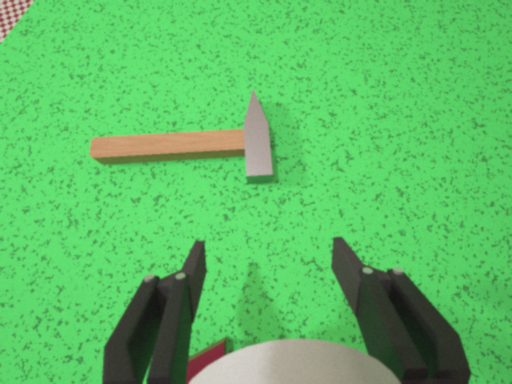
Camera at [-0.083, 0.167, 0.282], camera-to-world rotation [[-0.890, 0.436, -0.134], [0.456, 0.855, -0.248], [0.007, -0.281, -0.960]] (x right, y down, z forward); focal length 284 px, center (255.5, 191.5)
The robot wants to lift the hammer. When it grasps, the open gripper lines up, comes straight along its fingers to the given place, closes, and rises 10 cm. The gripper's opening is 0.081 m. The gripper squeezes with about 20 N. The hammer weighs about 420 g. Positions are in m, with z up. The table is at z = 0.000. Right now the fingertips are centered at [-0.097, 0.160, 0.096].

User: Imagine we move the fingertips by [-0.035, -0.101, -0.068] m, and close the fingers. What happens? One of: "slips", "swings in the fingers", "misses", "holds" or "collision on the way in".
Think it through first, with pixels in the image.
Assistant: Open fingertips: [207, 149] and [290, 147]
Their height above the table: 0.028 m
Way in: clear.
The fingers overlap it by 0.005 m from their tips.
Width at the pads: 0.025 m
Once gripped, the pads press on it head-on.
Weight: about 420 g
Center of mass: [248, 144]
The pads can hold that.
Answer: holds

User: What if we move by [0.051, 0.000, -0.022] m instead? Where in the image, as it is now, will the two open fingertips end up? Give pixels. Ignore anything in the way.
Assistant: [143, 293] and [260, 289]

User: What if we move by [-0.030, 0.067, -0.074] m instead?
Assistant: [284, 317] and [379, 314]
